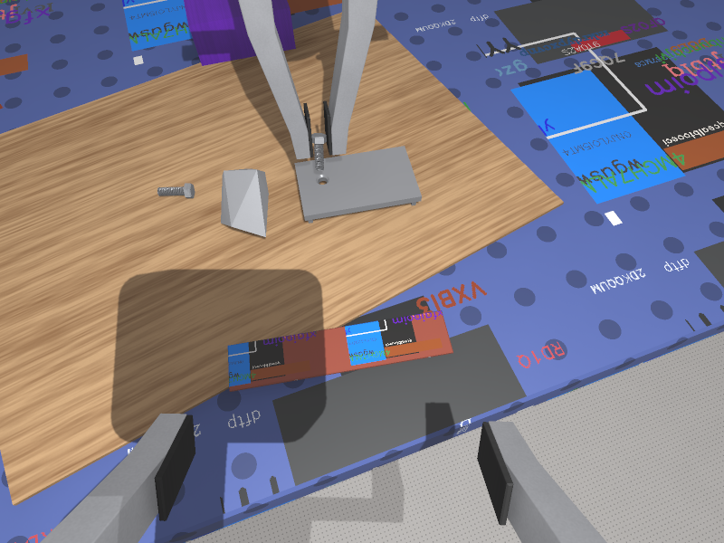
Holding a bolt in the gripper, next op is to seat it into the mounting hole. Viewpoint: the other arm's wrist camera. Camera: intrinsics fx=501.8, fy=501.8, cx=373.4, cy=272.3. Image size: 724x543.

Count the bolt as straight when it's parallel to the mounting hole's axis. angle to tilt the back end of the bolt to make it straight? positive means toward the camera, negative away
+27°
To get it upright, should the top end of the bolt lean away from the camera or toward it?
toward
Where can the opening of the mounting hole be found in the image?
[322, 179]
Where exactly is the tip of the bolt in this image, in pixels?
[319, 169]
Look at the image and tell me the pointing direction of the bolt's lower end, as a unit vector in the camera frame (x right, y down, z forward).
[-0.02, 0.85, 0.52]
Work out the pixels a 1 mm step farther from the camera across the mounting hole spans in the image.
1.2
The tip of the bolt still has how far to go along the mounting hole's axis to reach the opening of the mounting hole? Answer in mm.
10 mm
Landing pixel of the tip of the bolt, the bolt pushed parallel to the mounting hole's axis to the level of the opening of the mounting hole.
[321, 180]
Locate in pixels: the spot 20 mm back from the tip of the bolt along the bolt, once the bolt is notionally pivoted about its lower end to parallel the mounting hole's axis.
[316, 146]
